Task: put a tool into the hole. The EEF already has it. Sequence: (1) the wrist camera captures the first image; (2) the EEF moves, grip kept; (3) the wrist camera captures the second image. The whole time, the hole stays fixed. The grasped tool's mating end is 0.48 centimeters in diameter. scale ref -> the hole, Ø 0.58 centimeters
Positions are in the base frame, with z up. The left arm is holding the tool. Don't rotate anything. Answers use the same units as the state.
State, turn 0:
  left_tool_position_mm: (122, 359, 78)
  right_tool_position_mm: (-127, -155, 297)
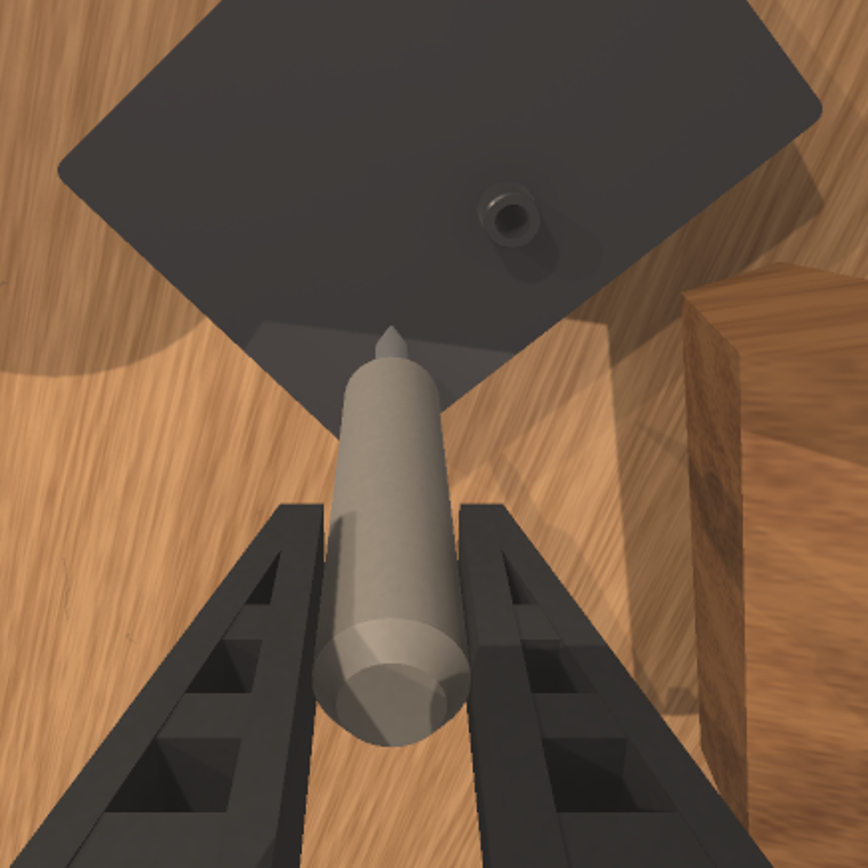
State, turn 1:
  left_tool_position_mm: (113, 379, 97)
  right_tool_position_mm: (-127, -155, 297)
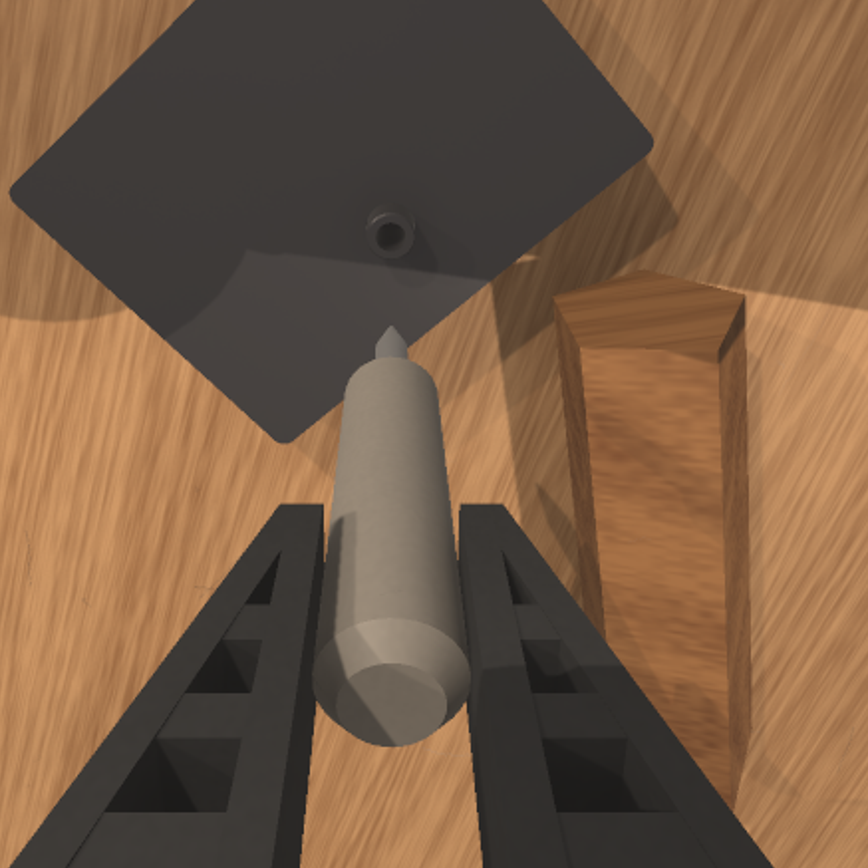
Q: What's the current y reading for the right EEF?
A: -155

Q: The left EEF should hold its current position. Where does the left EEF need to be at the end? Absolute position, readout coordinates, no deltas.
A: (113, 379, 97)

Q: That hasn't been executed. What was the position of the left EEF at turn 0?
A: (122, 359, 78)
